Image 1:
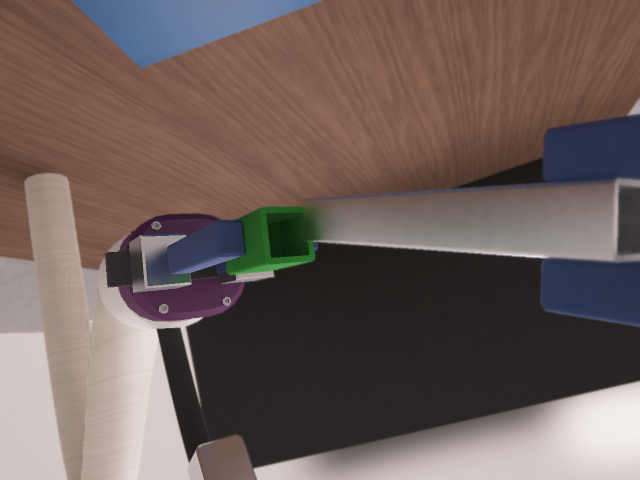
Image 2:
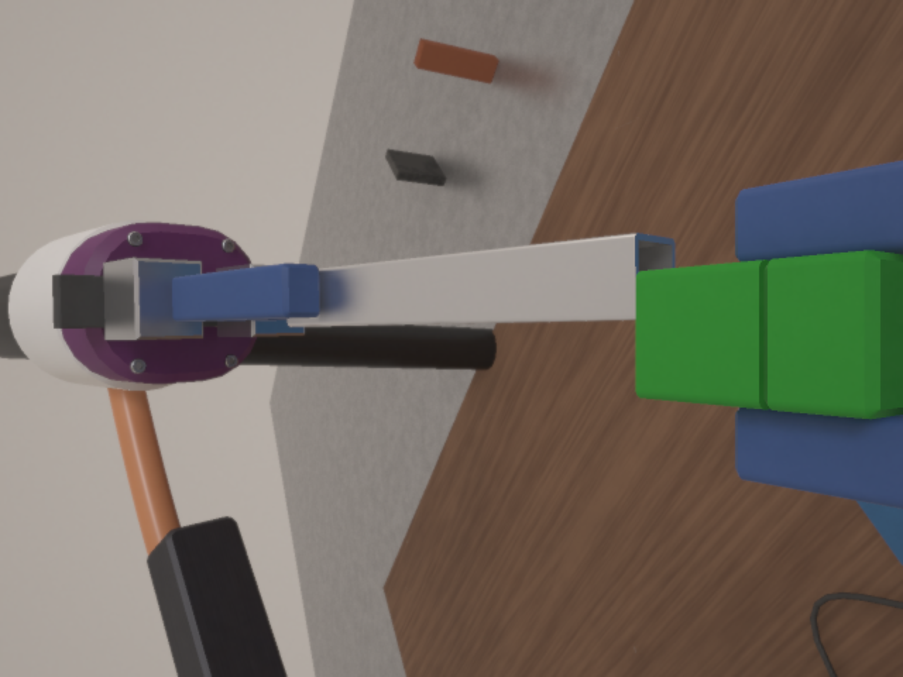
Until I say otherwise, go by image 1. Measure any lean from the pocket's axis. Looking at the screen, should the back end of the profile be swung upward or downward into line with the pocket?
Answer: upward
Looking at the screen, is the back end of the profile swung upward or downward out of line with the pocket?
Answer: downward
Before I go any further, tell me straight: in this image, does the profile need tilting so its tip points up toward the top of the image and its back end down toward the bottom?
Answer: No
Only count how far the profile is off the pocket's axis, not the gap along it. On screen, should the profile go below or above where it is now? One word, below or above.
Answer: below
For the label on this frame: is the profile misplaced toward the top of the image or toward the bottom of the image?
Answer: Top
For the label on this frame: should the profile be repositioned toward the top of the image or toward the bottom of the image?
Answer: Bottom
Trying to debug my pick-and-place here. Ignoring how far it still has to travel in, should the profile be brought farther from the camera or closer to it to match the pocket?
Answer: Closer
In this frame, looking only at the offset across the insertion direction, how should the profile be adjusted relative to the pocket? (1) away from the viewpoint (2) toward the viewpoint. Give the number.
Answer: 2
